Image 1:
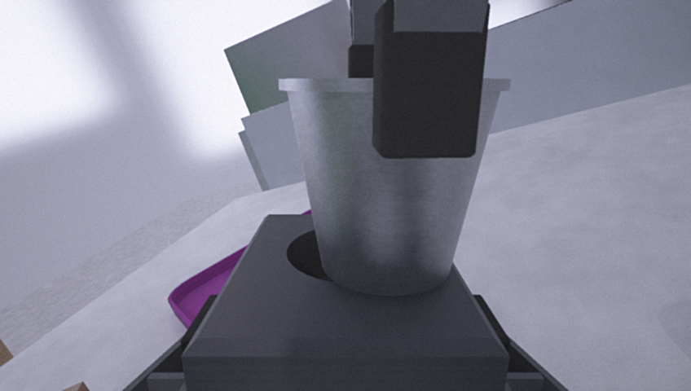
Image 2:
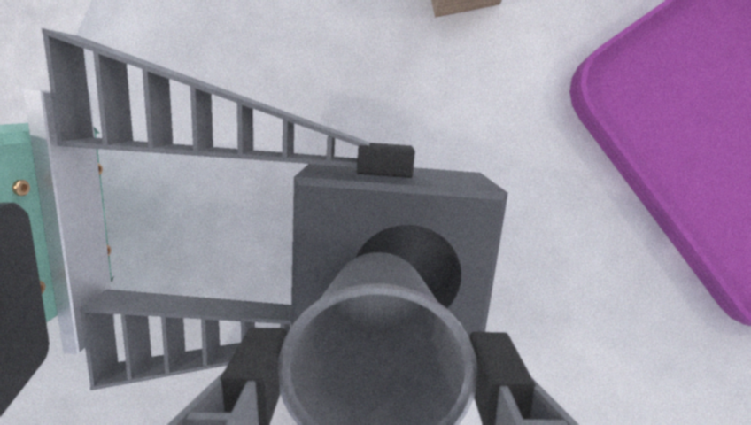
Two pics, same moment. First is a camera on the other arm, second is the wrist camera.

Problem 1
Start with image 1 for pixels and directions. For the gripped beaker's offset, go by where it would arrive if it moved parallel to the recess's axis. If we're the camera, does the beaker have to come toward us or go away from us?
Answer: away from us
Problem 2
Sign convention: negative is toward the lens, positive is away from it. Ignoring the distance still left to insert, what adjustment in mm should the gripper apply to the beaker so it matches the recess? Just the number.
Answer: 7.9
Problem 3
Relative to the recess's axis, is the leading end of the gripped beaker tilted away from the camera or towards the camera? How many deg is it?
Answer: 0 degrees
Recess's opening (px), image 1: (355, 248)
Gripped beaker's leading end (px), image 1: (384, 261)
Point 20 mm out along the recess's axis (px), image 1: (355, 172)
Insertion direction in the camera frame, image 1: [0.00, 0.96, 0.29]
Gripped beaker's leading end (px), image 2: (378, 295)
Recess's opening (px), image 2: (406, 277)
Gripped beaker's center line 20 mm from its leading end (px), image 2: (378, 329)
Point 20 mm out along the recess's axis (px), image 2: (410, 308)
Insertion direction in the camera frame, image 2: [0.01, -0.27, 0.96]
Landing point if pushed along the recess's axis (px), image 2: (378, 294)
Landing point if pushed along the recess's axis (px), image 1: (384, 264)
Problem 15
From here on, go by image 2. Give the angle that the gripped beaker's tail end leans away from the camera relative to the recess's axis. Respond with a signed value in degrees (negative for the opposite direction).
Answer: 0
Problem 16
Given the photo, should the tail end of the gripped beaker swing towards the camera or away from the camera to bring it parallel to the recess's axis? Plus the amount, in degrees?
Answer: 0 degrees
